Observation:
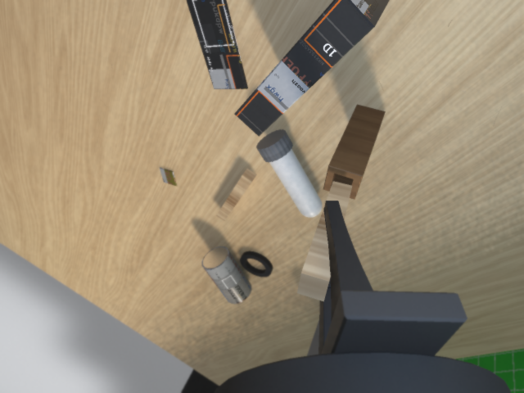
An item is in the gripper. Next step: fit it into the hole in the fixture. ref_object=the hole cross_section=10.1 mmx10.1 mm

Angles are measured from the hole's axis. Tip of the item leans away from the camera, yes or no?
Yes
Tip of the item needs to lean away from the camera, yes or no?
No
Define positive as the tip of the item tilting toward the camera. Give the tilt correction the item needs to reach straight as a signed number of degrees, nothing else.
15
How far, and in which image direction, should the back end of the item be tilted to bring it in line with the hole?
3° to the left
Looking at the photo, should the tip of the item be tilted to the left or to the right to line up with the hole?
To the right.
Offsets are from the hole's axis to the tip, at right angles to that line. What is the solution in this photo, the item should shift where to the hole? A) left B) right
A
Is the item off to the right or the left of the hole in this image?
The right
